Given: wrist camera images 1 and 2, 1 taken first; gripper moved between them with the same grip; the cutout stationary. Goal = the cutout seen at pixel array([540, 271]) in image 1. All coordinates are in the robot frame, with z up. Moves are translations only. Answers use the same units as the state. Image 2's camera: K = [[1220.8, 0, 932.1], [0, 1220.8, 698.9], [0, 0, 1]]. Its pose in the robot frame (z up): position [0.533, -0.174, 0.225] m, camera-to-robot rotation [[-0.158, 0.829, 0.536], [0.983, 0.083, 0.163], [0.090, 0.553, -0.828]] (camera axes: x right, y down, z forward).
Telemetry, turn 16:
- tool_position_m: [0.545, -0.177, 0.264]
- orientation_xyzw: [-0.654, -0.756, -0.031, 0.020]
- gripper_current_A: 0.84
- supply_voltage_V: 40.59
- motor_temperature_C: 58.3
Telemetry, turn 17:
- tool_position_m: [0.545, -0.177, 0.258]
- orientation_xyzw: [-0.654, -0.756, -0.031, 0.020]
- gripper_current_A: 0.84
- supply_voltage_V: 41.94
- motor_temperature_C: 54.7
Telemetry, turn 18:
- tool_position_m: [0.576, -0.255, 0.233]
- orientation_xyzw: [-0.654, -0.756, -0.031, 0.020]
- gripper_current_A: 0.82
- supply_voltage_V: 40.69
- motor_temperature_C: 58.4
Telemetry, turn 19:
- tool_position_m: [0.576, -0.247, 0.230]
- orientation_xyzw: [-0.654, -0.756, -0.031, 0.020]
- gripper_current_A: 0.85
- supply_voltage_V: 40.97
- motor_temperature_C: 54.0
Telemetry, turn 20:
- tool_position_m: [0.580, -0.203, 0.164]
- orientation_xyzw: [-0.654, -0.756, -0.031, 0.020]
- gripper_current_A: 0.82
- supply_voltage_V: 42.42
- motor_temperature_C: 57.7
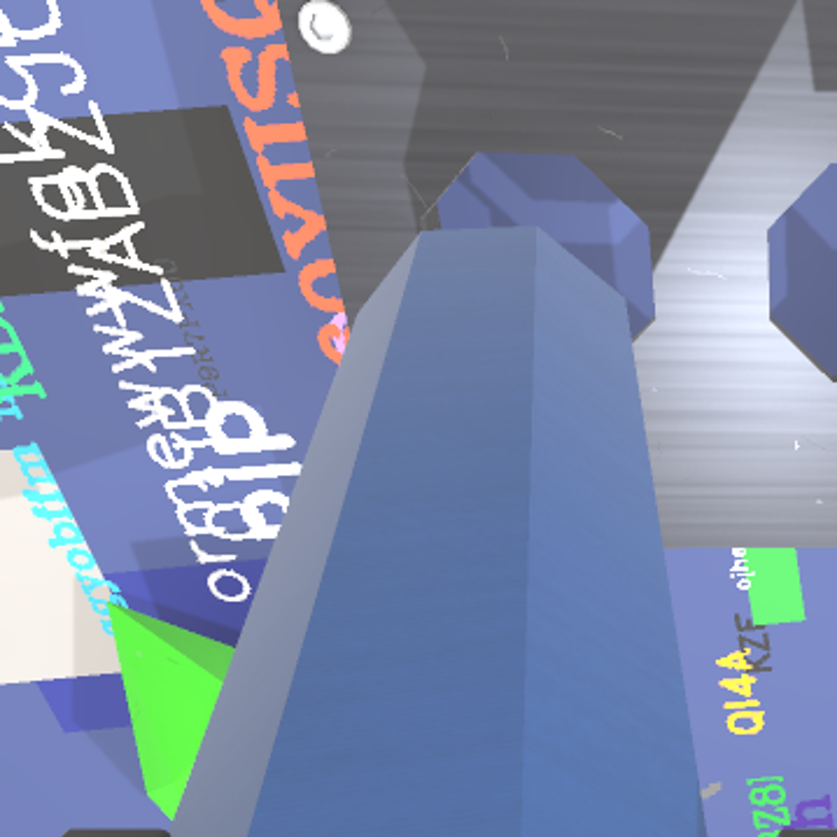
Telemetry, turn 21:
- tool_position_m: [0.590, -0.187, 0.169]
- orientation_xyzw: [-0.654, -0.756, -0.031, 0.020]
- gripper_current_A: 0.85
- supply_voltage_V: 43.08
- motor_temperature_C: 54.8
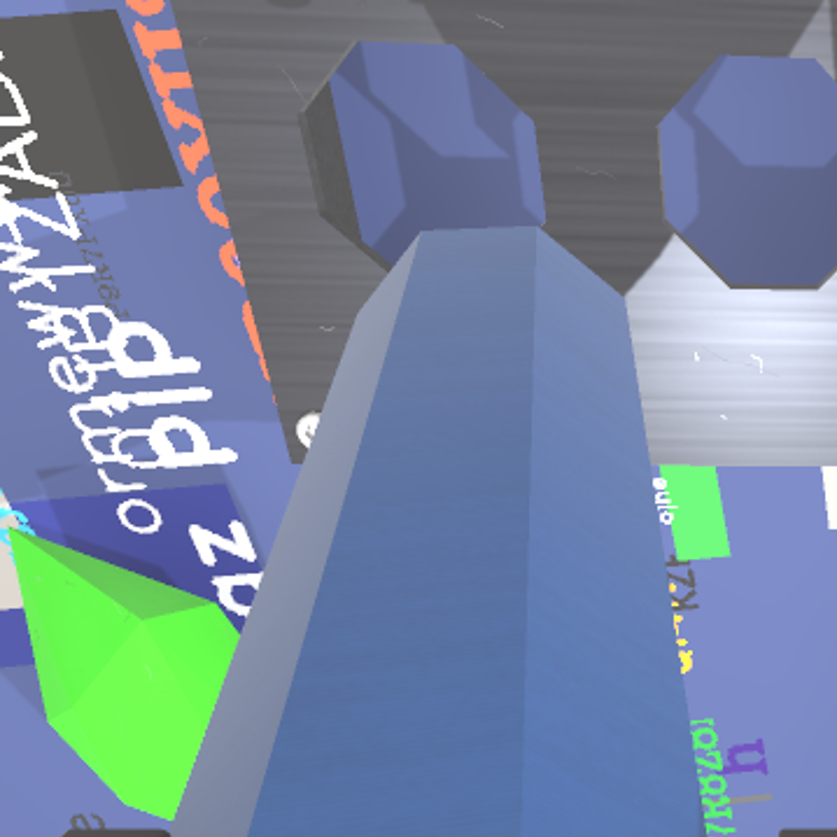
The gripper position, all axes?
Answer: [0.590, -0.187, 0.169]
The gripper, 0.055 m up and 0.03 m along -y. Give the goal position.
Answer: [0.590, -0.217, 0.224]
